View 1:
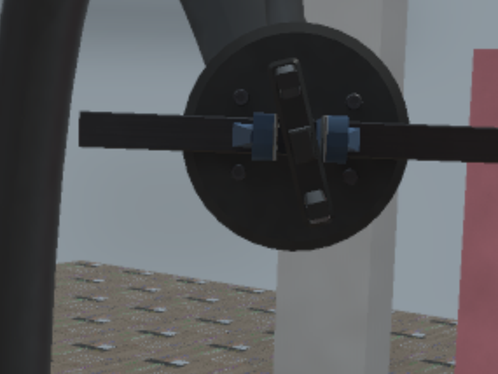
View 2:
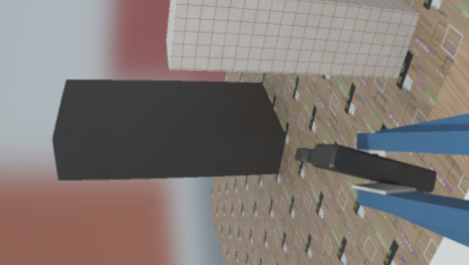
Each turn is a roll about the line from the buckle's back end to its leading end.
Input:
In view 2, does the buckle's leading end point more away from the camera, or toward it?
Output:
Away
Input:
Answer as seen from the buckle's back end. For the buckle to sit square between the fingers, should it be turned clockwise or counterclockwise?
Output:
Counterclockwise
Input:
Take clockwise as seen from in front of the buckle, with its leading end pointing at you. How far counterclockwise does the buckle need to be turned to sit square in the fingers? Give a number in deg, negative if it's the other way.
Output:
-15
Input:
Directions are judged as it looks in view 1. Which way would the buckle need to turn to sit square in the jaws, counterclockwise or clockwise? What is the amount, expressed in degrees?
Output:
15° clockwise
